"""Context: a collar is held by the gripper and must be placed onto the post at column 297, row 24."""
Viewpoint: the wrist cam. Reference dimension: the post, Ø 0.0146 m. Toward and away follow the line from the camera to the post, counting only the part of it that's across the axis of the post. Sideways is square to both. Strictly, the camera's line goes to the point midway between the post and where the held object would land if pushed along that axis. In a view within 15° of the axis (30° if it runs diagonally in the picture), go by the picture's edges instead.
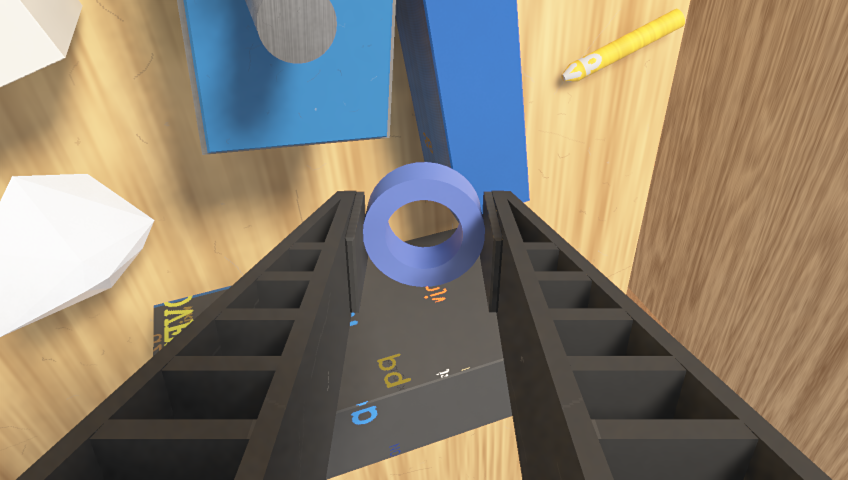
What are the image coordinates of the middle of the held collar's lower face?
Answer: x=423, y=215

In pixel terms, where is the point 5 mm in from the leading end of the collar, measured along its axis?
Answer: x=423, y=225

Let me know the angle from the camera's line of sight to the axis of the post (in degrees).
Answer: 19°

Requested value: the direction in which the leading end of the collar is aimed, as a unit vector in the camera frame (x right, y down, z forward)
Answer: [0.00, -0.48, 0.88]

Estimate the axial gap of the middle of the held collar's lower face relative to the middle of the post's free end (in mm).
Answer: 11.1 mm

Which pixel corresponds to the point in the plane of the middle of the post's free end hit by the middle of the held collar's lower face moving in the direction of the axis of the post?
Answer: x=408, y=189

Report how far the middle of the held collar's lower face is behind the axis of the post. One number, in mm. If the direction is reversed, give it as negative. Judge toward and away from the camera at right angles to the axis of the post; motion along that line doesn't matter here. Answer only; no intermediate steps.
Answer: 45.1

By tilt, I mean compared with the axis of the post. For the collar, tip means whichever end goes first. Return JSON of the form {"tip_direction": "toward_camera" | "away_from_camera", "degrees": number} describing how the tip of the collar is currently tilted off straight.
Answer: {"tip_direction": "away_from_camera", "degrees": 17}

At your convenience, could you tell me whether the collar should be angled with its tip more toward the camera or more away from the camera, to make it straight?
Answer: Toward

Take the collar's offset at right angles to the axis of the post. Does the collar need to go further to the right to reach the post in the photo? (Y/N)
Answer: N

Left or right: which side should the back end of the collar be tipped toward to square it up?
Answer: Right

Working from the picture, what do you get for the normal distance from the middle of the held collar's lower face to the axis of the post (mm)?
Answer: 45.2 mm
